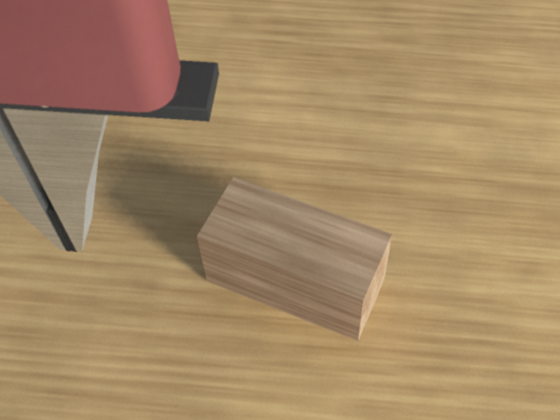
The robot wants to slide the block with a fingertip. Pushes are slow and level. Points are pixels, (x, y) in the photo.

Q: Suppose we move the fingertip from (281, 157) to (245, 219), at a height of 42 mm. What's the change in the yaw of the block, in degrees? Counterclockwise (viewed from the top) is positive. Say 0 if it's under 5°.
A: 27
